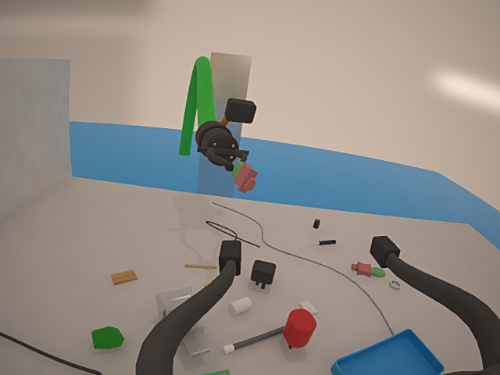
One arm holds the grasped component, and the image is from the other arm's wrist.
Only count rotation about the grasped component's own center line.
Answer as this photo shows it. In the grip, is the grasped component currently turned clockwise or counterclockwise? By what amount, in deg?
23 degrees clockwise

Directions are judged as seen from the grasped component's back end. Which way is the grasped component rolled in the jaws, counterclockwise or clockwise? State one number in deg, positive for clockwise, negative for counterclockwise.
-23
